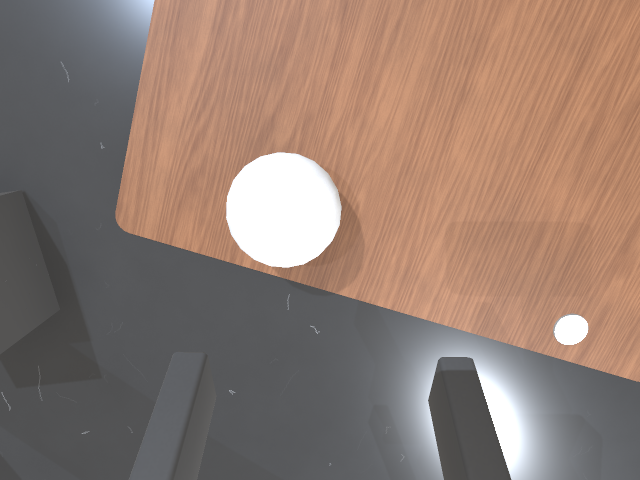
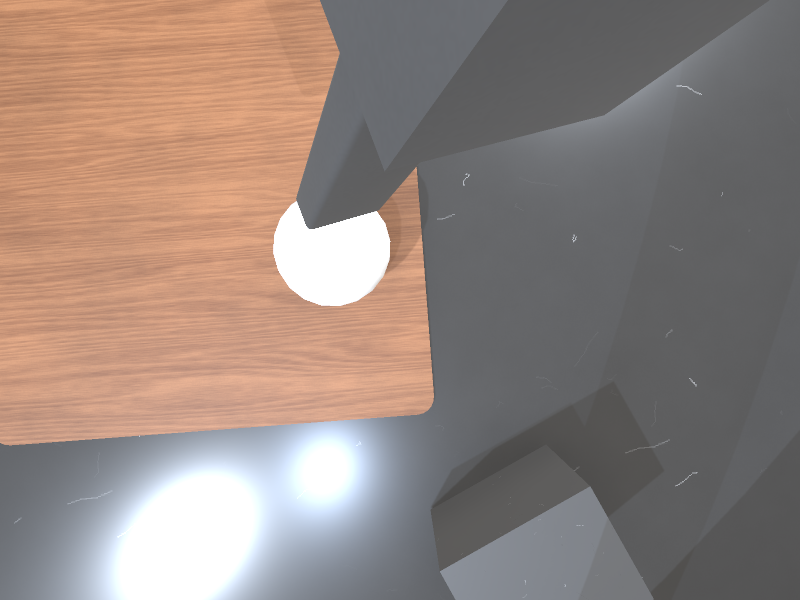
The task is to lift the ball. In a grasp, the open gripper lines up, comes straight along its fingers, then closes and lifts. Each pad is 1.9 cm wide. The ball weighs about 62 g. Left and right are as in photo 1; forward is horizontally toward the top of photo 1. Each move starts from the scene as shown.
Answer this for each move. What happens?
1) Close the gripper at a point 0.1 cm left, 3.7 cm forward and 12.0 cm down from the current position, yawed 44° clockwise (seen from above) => It slips out of the fingers as they lift.
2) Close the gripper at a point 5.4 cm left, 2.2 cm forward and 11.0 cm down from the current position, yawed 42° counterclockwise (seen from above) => A finger hits the ball on the way in.
